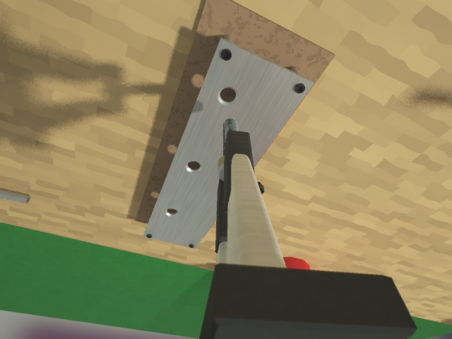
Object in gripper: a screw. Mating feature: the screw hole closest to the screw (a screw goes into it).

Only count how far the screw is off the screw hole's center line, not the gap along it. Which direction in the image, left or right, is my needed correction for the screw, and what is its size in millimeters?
Left, 1.9 mm
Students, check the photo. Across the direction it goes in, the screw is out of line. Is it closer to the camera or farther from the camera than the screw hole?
Farther
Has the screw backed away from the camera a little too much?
Yes
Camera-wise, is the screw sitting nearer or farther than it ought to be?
farther
